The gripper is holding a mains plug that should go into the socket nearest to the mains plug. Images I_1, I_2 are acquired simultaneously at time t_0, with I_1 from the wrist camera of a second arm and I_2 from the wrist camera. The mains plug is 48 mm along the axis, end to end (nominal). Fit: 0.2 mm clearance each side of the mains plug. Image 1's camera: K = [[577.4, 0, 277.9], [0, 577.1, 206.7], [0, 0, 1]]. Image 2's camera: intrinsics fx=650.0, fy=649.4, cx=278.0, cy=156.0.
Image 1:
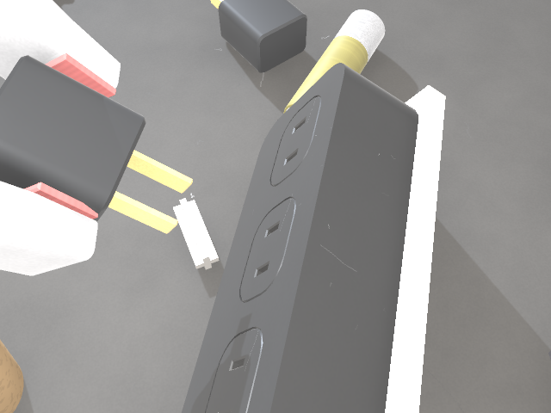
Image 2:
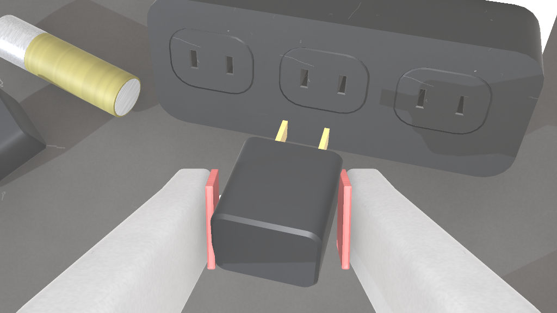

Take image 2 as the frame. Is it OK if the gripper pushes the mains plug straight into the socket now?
Yes. It's lined up and straight, so slide it straight in.

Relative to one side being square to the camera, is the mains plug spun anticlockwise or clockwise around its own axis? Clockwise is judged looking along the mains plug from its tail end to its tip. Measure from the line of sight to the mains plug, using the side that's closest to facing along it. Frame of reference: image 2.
Anticlockwise

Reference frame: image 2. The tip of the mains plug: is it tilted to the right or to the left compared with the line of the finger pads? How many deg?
Right, 14 degrees

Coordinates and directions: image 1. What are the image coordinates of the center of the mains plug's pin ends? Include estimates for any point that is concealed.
[180, 206]

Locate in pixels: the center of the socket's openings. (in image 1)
[266, 248]

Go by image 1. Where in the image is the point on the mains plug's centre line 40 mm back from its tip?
[27, 132]

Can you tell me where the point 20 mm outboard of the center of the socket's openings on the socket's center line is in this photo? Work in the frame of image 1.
[201, 217]

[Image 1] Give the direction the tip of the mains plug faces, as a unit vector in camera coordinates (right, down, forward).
[0.84, 0.43, 0.34]

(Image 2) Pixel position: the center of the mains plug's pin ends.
[305, 131]

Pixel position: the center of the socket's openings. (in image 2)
[323, 81]

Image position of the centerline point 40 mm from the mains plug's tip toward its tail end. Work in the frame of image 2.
[272, 229]

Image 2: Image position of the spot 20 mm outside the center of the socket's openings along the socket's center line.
[310, 119]

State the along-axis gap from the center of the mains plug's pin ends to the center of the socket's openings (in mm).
26 mm

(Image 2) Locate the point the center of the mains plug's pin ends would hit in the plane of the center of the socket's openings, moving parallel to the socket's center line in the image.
[322, 81]

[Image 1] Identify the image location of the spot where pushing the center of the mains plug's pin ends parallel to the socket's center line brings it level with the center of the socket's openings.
[267, 248]
